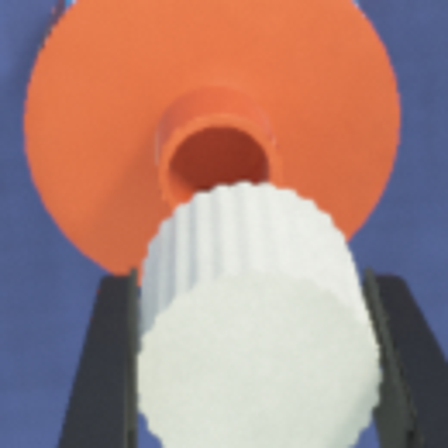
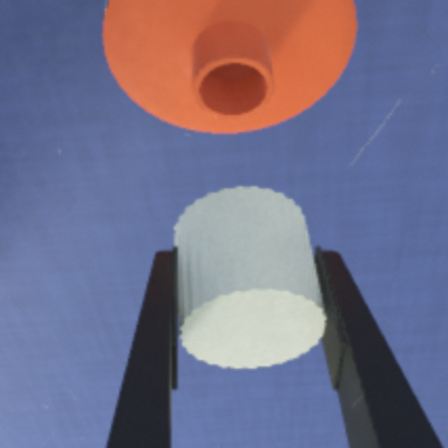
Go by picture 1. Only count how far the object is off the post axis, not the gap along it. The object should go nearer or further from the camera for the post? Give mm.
Further, 2.3 mm.
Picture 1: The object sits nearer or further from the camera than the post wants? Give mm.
Nearer, 2.3 mm.
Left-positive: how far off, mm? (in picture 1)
-1.2 mm
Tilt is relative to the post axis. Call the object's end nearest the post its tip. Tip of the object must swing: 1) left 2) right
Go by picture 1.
1
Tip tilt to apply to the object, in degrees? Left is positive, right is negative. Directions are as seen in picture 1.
+2.2°
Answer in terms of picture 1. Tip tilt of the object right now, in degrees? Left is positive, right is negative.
-2.2°
